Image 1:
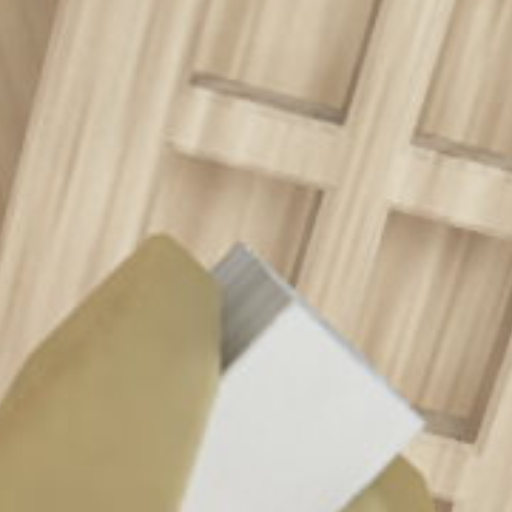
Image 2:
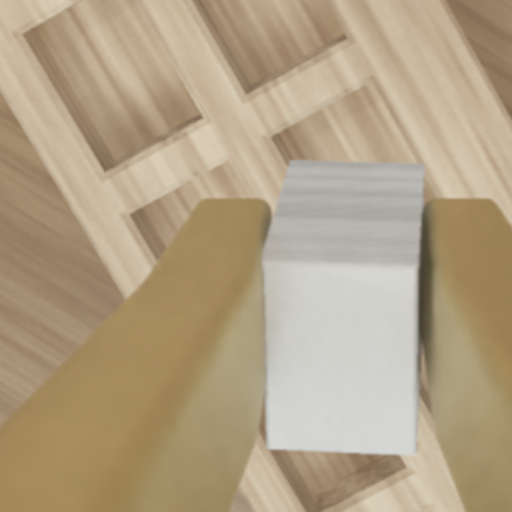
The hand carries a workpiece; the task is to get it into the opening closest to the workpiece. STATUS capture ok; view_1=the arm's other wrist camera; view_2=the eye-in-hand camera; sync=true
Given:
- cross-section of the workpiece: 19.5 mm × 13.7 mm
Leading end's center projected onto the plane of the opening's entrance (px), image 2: (359, 180)
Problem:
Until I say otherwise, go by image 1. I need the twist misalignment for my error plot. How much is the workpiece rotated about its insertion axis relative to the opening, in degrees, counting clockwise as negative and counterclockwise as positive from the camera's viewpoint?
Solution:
-29°
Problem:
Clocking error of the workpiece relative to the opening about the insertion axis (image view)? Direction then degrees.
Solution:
CW 29 deg
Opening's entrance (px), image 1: (218, 275)
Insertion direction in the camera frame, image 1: [0.01, -0.34, 0.94]
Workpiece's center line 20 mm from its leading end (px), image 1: (263, 457)
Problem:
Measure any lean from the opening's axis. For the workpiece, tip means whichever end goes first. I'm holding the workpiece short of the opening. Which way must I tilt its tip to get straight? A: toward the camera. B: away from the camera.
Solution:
A
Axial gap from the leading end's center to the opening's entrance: 27.6 mm
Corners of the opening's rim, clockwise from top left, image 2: (270, 138), (371, 82), (449, 221), (349, 275)
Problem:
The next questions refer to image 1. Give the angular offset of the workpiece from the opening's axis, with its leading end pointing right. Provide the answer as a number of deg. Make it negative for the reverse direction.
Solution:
-11
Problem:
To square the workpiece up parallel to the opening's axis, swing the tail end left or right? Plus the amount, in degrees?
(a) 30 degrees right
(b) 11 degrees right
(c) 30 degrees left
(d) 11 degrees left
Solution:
d
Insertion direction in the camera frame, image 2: [0.02, -0.13, 0.99]
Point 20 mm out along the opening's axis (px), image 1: (215, 350)
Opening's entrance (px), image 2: (360, 180)
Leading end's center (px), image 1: (215, 382)
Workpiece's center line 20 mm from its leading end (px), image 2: (341, 353)
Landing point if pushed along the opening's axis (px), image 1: (219, 275)
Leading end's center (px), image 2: (358, 245)
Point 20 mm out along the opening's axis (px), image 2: (359, 224)
